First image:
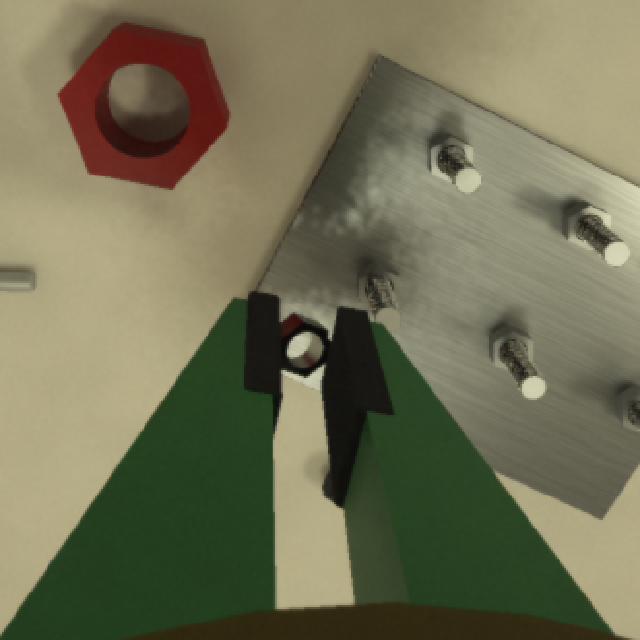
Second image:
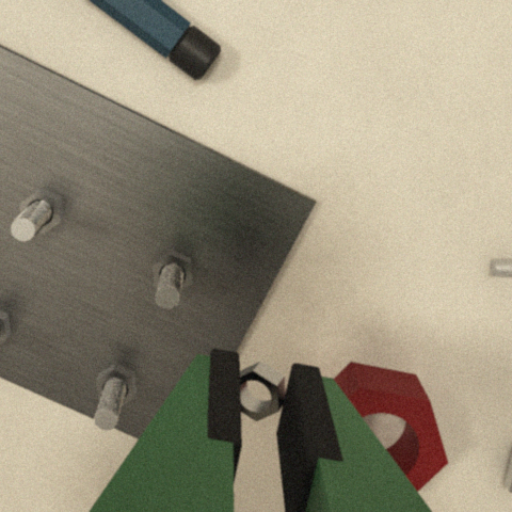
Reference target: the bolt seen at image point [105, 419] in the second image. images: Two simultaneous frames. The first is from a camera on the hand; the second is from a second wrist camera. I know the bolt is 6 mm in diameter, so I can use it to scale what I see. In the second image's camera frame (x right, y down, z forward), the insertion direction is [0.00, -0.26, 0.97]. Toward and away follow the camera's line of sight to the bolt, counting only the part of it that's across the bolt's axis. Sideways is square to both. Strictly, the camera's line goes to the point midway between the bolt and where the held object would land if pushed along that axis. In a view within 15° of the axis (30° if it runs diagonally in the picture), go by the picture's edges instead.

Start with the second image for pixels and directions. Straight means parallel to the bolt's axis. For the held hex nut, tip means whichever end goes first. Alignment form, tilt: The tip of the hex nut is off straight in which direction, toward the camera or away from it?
The tip is off straight by 6° toward the camera.
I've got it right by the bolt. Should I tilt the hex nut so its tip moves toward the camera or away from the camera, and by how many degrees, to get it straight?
Tip away from the camera, 6°
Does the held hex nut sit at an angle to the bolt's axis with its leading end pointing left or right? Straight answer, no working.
right
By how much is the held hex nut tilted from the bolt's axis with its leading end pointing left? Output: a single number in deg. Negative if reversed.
-20
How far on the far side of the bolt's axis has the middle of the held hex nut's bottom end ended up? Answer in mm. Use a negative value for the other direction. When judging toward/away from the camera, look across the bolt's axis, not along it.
-28
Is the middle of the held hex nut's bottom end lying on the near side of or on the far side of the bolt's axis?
near side
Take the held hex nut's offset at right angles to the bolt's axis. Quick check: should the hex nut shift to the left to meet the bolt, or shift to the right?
It should shift to the left.
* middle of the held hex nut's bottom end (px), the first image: (294,339)
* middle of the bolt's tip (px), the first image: (468,180)
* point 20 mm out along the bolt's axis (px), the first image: (490,207)
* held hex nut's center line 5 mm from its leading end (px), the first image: (304,349)
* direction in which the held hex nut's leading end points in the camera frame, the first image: [-0.35, -0.20, 0.91]
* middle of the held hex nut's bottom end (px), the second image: (262,385)
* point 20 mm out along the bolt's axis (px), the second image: (92,461)
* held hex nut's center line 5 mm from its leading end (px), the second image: (254,396)
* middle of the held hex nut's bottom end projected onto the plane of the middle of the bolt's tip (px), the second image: (258,333)
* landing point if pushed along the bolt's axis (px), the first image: (290,281)
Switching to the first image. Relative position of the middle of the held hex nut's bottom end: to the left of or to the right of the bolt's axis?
left
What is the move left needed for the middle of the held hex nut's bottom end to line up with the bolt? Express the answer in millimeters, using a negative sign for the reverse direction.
-43
